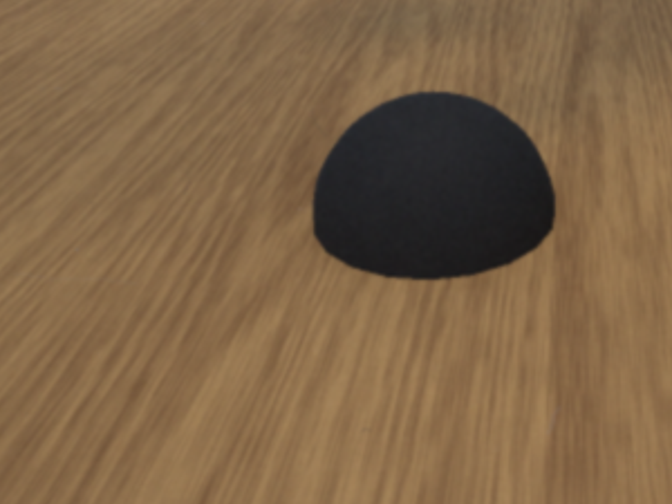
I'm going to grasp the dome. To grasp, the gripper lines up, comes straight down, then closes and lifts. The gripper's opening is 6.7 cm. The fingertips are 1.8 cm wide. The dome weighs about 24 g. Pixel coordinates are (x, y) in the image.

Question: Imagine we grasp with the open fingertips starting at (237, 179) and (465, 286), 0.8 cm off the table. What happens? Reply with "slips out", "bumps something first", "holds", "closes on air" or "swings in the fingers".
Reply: slips out
